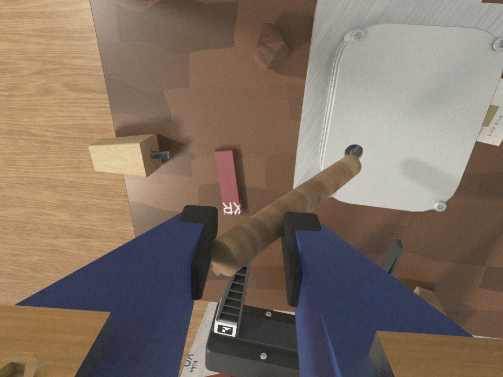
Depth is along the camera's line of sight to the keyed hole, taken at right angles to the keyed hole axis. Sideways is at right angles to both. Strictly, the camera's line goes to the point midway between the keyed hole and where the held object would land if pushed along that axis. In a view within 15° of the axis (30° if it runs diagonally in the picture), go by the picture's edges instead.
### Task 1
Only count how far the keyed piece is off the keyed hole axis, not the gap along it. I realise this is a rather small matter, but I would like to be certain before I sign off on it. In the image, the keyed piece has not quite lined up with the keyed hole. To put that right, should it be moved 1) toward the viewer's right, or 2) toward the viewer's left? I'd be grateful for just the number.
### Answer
1
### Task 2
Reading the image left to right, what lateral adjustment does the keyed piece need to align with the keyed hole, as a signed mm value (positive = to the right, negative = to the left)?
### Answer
+3 mm
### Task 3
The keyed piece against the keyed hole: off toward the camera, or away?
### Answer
toward the camera
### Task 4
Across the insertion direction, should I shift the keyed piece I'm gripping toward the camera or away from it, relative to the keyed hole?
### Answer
I should shift it away from the camera.
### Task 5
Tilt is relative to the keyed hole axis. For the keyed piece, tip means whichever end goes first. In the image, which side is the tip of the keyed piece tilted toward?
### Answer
Right
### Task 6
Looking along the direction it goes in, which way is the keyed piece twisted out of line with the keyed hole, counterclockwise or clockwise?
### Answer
It's twisted 21° clockwise out of line.
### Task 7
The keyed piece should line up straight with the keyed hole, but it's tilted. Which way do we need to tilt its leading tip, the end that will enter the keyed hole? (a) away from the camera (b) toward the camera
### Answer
b
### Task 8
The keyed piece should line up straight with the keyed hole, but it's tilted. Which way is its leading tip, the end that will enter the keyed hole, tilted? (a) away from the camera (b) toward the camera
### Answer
a
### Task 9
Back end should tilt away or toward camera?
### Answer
away
